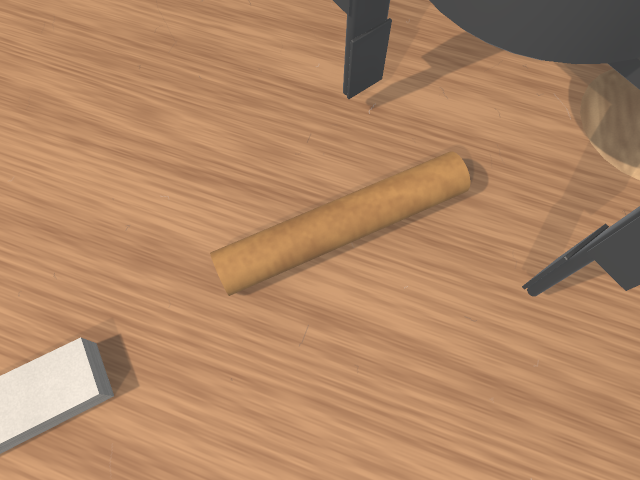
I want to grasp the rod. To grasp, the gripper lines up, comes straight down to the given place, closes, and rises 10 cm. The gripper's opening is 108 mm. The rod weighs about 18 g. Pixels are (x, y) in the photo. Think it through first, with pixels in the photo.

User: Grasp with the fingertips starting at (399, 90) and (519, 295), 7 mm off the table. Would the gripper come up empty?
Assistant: Way in: clear.
The fingers overlap it by 12 mm from their tips.
Width at the pads: 18 mm
Once gripped, the pads press on it head-on.
Weight: about 18 g
Center of mass: (343, 221), 50 mm horizontally from the middle of where it's gripped
The pads can hold that.
Answer: No.
